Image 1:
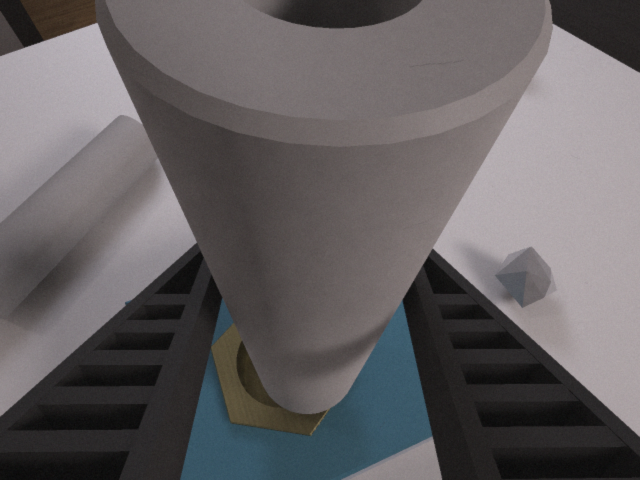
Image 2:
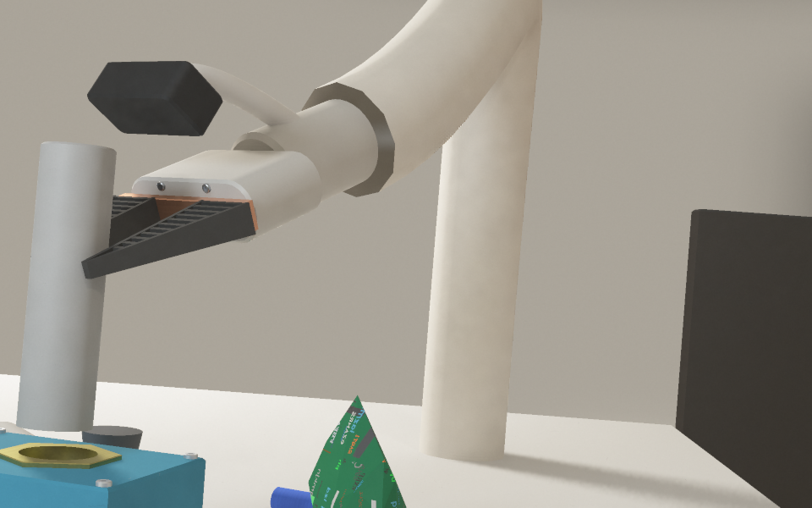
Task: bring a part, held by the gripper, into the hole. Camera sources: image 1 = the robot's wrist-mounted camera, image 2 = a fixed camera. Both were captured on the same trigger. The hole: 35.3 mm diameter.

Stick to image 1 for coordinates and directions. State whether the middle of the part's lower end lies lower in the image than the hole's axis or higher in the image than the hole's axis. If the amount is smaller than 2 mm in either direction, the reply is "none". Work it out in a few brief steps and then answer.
Leading end at [307, 360], hole at [283, 357]
Gap along the axis ≈ 10.2 mm
Pushed straight in, it lands at [308, 368]
Its miss has a component of 10.2 px down in the image
Scale that way ≈ 2.7 px/mm
Offset = 10.2 / 2.7 = 3.8 mm
Answer: lower
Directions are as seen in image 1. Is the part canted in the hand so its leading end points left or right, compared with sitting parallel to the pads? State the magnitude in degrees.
1 degree left
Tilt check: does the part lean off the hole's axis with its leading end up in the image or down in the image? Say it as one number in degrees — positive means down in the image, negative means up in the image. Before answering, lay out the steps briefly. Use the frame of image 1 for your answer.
Leading end at [307, 360]
50 mm back along its center line: [310, 314]
If it were straight, that would be at [306, 307]
The difference has a component of 6.8 px down in the image
At about 3.82 px/mm, that's 6.8 / 3.82 = 1.8 mm
Its rear end leans asin(1.8 / 50) = 2° that way, so its leading end points up in the image
Answer: -2
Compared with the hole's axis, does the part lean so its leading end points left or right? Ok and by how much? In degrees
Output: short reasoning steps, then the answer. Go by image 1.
Leading end at [307, 360]
50 mm back along its center line: [310, 314]
If it were straight, that would be at [306, 307]
The difference has a component of 4.3 px right
At about 4.04 px/mm, that's 4.3 / 4.04 = 1.1 mm
Its rear end leans asin(1.1 / 50) = 1° that way, so its leading end points left
Answer: 1 degree left
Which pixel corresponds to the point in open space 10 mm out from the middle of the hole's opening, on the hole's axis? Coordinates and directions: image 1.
[281, 350]
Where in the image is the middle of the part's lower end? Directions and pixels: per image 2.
[54, 426]
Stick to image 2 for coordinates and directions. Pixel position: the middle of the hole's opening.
[58, 452]
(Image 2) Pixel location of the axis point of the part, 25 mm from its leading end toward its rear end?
[59, 373]
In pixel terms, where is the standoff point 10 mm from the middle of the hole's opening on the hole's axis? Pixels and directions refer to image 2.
[60, 431]
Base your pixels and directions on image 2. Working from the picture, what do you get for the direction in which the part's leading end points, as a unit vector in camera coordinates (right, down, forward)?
[-0.08, 1.00, -0.03]
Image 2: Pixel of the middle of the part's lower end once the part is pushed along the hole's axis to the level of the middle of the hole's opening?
[53, 448]
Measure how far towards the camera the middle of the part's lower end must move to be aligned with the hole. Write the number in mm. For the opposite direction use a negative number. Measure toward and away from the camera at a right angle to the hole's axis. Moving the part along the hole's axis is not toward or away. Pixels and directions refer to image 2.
9.8
